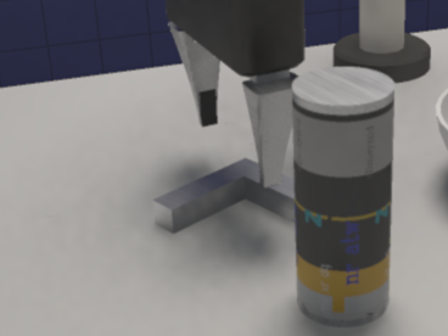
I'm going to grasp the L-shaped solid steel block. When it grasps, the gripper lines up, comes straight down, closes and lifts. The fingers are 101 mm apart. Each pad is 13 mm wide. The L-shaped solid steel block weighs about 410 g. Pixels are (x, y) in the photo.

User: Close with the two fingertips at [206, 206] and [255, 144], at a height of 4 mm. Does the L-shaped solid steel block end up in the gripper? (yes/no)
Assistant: no
